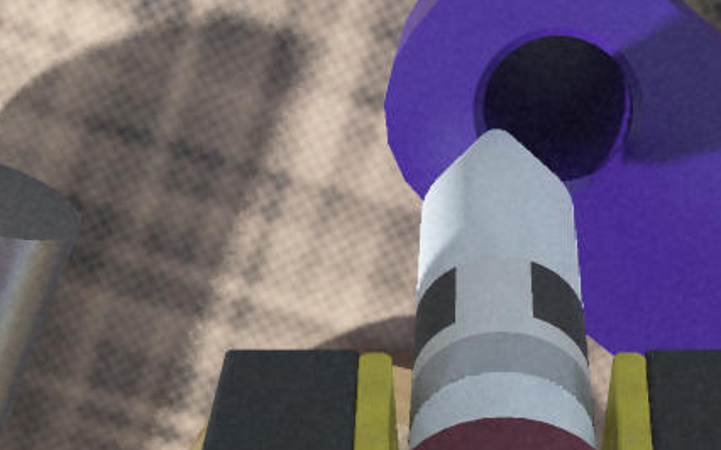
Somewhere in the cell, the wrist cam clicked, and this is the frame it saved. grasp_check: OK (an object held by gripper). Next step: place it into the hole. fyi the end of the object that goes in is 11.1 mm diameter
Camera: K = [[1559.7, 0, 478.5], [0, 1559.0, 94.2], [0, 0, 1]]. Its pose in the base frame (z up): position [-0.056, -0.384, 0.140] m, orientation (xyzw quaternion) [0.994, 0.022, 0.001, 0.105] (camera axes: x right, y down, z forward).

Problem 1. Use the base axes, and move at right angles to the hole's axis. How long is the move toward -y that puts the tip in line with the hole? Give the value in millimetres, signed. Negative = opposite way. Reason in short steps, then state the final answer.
Move to the right ≈ 4.9 mm, along [1.00, 0.04, 0.00]
Move toward the bottom of the picture ≈ -2.5 mm, along [0.04, -1.00, 0.00]
y: 4.9 × 0.04 + -2.5 × -1.0 = 2.7 mm
So: -2.7

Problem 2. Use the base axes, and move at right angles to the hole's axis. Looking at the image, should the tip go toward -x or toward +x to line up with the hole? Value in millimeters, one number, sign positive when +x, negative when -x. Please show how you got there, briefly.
Move to the right ≈ 4.9 mm, along [1.00, 0.04, 0.00]
Move toward the bottom of the picture ≈ -2.5 mm, along [0.04, -1.00, 0.00]
x: 4.9 × 1.0 + -2.5 × 0.04 = 4.8 mm
So: 4.8

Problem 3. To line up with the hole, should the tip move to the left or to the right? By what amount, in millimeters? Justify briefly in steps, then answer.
Tip at [496, 144], hole at [558, 111]
Gap along the axis ≈ 0.6 mm
Pushed straight in, it lands at [496, 142]
Its miss has a component of 61.8 px to the left
Scale that way ≈ 12.75 px/mm
Offset = 61.8 / 12.75 = 4.8 mm
So: 4.8 mm right

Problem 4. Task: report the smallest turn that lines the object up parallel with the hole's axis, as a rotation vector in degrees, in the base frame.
[-19, -1, 0]

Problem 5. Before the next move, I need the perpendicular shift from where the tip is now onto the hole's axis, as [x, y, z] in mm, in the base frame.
[4.7, 2.7, 0.0]

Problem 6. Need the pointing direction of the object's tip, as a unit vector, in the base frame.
[-0.02, 0.32, -0.95]

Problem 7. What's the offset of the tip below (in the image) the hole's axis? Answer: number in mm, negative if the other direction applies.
2.5

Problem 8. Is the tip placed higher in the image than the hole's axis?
No

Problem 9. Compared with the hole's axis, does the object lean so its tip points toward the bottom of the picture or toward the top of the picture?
Up
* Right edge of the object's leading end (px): [514, 144]
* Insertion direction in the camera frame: [0.00, -0.21, 0.98]
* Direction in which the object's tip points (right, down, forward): [0.00, -0.51, 0.86]
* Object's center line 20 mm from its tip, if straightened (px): [499, 217]
